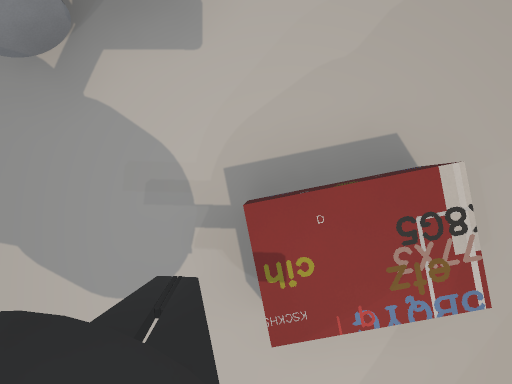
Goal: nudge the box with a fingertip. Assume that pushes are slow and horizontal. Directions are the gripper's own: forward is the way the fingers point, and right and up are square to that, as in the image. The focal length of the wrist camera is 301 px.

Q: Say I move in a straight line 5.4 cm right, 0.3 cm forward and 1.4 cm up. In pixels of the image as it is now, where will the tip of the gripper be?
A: (306, 250)

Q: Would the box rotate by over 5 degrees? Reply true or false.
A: false
